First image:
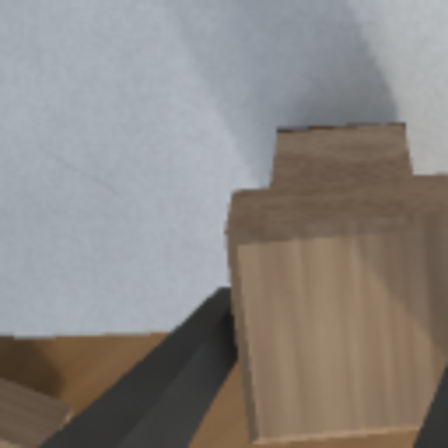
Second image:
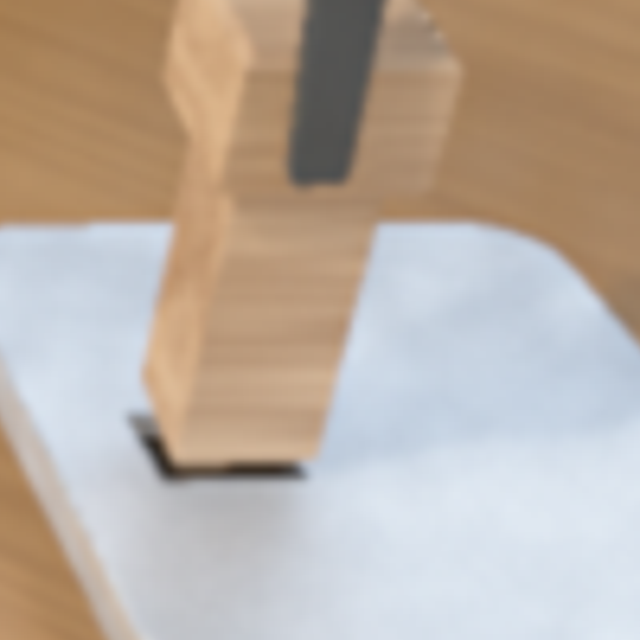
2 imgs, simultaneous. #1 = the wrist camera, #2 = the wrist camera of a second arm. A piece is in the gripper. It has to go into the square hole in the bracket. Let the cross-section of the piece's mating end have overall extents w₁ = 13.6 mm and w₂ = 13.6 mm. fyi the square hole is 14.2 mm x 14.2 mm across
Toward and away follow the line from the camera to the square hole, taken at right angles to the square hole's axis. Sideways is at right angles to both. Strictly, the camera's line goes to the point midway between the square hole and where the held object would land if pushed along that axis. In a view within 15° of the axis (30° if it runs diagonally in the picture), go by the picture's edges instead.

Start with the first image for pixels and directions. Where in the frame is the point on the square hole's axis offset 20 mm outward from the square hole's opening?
(319, 247)
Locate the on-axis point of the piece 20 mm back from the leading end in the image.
(347, 246)
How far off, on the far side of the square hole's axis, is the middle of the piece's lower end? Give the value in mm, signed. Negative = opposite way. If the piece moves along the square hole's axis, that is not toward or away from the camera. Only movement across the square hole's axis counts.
-1
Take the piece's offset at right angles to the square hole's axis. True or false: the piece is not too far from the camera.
True
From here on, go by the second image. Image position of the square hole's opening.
(214, 445)
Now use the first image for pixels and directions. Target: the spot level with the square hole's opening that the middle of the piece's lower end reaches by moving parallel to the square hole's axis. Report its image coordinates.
(348, 181)
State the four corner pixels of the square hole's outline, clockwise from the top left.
(276, 128), (405, 122), (413, 246), (287, 251)
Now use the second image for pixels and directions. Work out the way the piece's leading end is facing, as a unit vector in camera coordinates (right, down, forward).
[-0.08, 0.77, 0.64]
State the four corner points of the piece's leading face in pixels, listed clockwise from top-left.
(139, 378), (277, 377), (316, 461), (174, 462)
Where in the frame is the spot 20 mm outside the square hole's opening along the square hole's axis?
(246, 250)
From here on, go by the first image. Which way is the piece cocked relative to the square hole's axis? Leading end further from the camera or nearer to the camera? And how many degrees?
4.2 degrees further
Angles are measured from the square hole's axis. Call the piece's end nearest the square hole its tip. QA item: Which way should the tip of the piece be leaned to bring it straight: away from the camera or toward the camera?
The tip should be leaned 4.2° toward the camera.
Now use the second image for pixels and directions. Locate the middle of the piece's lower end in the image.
(227, 419)
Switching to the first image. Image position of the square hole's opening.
(345, 187)
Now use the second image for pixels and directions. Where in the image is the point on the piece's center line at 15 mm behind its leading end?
(258, 284)
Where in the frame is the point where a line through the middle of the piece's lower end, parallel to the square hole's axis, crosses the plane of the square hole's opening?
(222, 446)
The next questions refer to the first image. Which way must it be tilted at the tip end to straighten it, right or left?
right
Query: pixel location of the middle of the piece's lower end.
(344, 189)
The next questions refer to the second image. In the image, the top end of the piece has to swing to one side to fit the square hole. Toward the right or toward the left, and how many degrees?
Toward the left, 3.4°
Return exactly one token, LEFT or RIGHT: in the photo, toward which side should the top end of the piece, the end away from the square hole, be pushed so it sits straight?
LEFT
